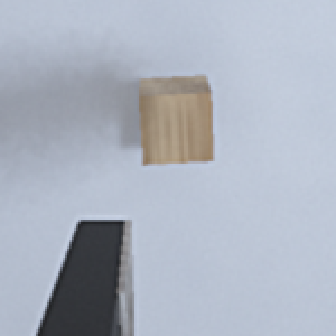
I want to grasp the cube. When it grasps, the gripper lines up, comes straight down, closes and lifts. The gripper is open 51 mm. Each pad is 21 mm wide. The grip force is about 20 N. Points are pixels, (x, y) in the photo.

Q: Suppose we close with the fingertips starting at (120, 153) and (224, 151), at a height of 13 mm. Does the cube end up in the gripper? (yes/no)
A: yes
